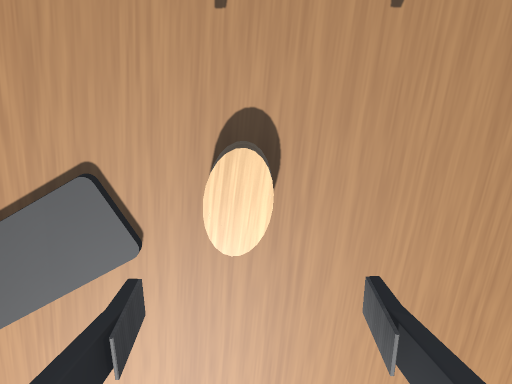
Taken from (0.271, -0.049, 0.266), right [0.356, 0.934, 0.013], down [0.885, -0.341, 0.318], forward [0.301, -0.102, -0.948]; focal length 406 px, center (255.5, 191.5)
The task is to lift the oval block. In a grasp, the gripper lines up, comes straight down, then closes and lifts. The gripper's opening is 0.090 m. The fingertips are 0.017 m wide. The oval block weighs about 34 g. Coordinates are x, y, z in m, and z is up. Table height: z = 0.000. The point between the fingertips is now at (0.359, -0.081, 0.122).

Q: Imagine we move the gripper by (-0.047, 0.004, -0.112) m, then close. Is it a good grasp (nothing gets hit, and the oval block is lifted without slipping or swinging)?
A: No

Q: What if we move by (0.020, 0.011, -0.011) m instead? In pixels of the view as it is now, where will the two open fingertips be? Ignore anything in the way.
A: (193, 312) and (394, 309)

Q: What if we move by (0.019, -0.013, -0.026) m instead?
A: (149, 307) and (334, 305)
